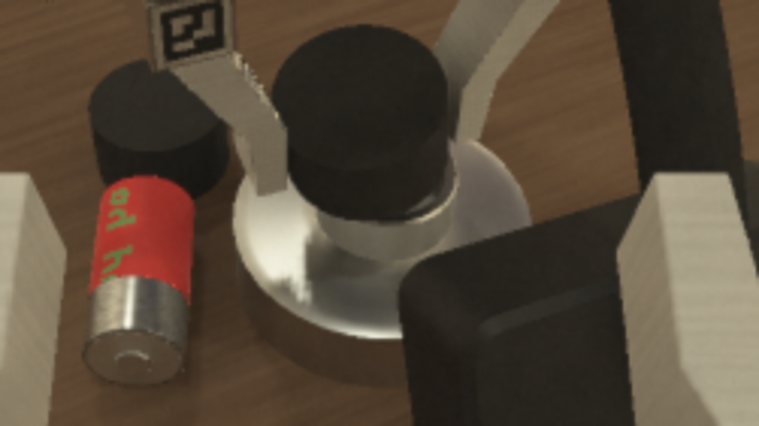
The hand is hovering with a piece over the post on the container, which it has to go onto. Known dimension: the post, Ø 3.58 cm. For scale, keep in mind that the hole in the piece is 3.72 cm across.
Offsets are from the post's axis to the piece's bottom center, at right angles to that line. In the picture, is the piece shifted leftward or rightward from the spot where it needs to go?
It's shifted leftward.

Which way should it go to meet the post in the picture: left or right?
Right

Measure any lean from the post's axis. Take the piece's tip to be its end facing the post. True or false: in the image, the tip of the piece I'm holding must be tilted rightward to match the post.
False

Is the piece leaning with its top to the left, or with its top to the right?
Top to the left

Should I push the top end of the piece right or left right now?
Right

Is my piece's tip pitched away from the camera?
Yes.

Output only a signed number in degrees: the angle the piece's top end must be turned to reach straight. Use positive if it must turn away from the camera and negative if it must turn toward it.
13

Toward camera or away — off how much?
3.0 mm toward the camera.
